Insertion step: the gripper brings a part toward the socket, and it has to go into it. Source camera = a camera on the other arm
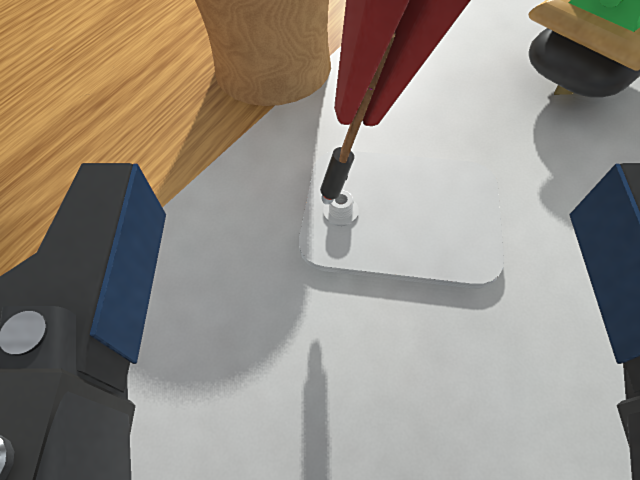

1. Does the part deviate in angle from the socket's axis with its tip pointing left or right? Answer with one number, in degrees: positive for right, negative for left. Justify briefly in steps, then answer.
Tip at (326,201)
30 mm back along its center line: (353,128)
If it were straight, that would be at (324,128)
The difference has a component of 29.6 px right
At about 3.91 px/mm, that's 29.6 / 3.91 = 7.6 mm
Its rear end leans asin(7.6 / 30) = 15° that way, so its tip points left
Answer: -15
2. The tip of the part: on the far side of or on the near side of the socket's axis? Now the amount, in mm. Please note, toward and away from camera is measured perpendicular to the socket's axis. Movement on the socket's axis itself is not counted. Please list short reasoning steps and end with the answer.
Tip at (326,201), socket at (341,199)
Gap along the axis ≈ 7.5 mm
Pushed straight in, it lands at (326,215)
Its miss has a component of 16.3 px to the near side
Scale that way ≈ 2.44 px/mm
Offset = 16.3 / 2.44 = 6.7 mm
Answer: Near side, 6.7 mm
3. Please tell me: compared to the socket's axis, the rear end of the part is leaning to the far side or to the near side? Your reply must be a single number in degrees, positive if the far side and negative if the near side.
2
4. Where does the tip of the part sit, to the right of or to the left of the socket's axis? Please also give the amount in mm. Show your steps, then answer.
Tip at (326,201), socket at (341,199)
Gap along the axis ≈ 7.5 mm
Pushed straight in, it lands at (326,215)
Its miss has a component of 14.5 px left
Scale that way ≈ 3.04 px/mm
Offset = 14.5 / 3.04 = 4.8 mm
Answer: Left, 4.8 mm
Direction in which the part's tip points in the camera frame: [-0.22, 0.56, 0.80]
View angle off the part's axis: 42 degrees
